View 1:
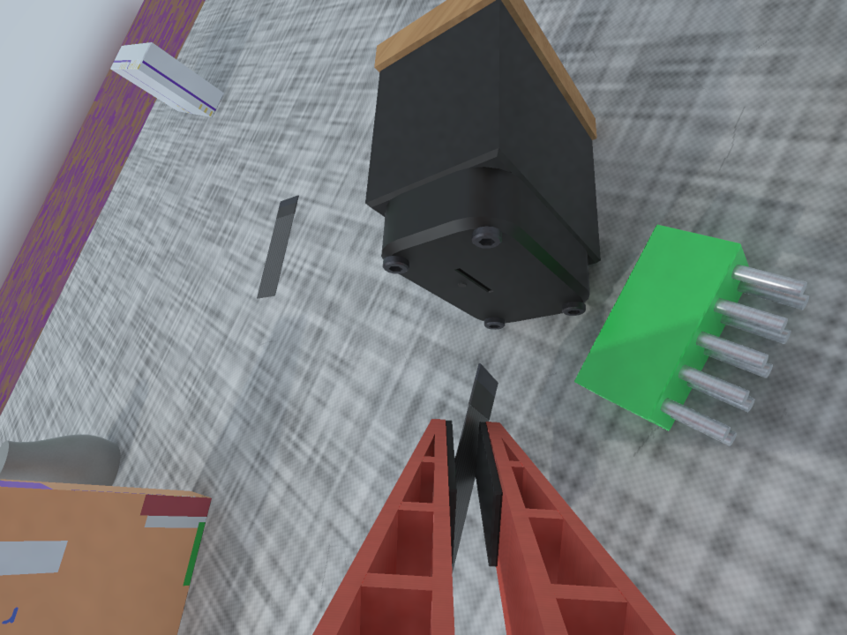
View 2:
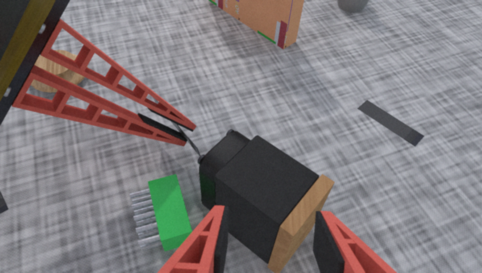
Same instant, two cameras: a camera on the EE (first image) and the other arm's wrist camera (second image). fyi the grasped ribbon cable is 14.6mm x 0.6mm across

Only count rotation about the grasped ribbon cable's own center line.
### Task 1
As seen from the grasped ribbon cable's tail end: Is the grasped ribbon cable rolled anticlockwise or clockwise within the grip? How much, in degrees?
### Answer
Anticlockwise, 24°
